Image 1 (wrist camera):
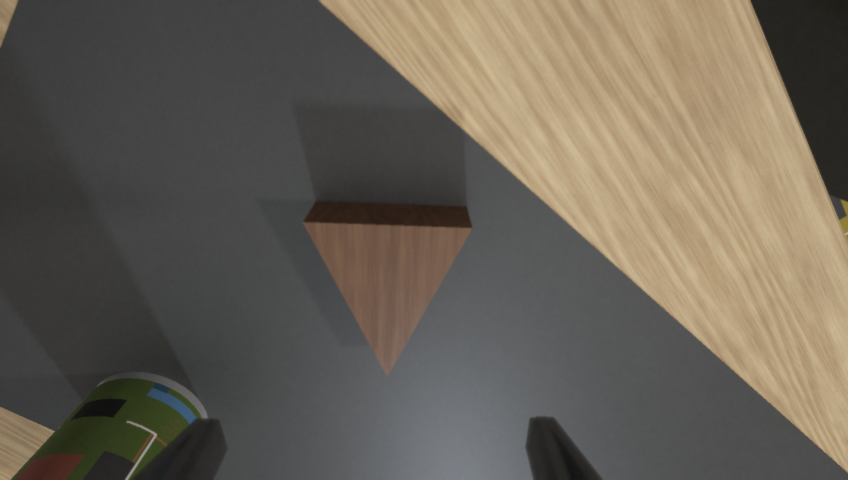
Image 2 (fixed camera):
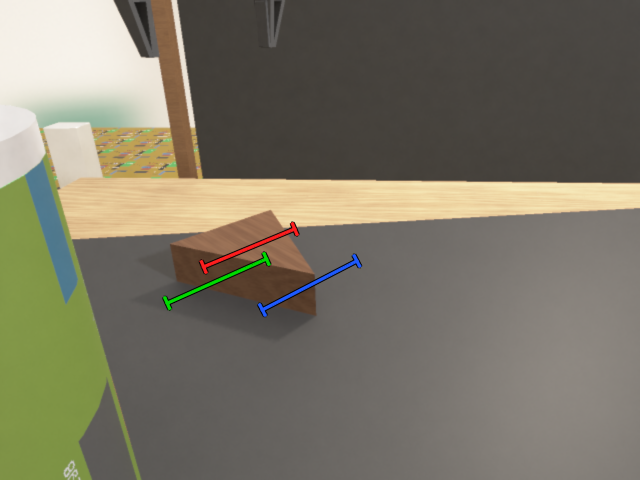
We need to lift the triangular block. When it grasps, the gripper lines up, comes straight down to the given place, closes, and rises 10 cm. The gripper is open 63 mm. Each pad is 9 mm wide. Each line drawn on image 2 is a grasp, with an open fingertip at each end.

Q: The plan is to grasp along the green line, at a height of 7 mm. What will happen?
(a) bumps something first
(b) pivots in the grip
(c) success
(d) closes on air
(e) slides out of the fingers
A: a
